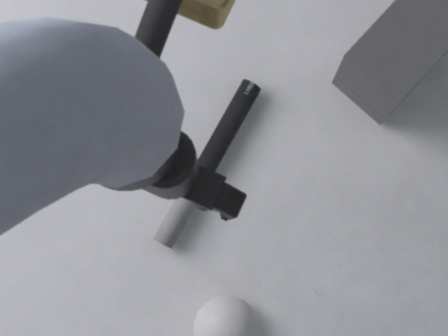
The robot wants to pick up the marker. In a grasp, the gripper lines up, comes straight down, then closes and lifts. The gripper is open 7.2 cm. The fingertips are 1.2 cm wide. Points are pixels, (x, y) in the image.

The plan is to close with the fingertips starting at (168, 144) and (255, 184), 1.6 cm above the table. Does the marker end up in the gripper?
No
